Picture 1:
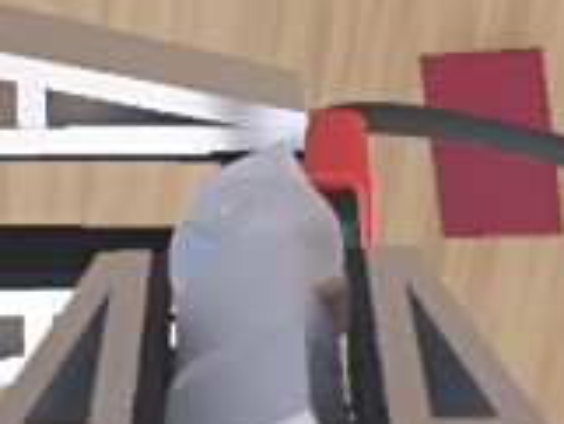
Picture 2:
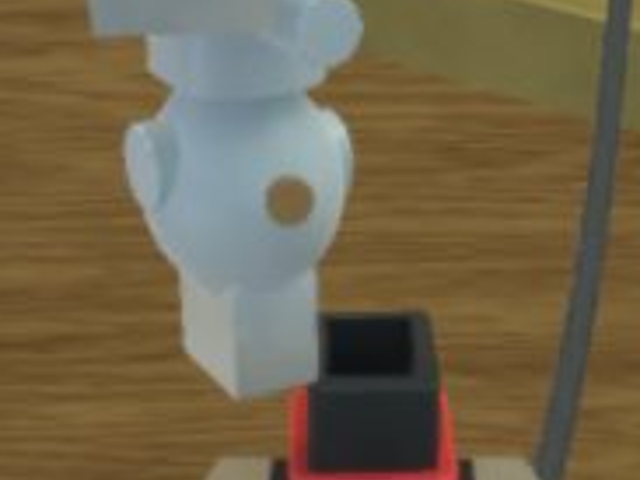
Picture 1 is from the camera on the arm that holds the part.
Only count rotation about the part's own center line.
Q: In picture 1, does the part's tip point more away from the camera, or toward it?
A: Away

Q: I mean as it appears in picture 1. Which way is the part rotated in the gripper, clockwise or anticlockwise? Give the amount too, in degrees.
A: 26° anticlockwise

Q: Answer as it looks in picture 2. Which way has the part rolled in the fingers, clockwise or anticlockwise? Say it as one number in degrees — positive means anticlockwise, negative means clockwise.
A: 26
